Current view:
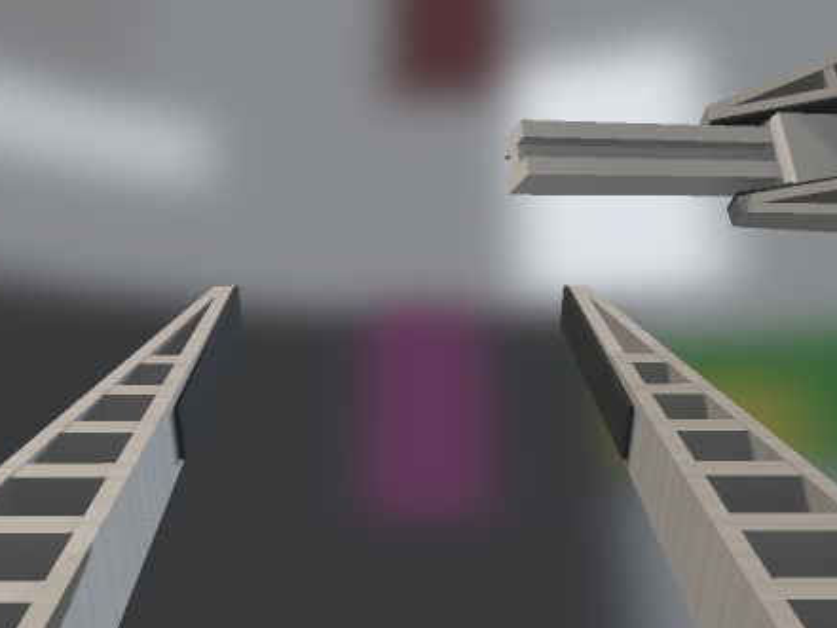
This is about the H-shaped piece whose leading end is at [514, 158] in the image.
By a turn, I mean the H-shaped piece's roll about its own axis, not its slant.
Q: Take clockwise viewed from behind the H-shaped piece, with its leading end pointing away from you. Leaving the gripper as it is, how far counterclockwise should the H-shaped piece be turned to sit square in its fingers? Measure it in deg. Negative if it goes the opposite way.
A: -6.6
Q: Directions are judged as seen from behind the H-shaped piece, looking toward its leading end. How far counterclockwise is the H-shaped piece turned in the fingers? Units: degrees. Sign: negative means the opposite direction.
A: +6.6
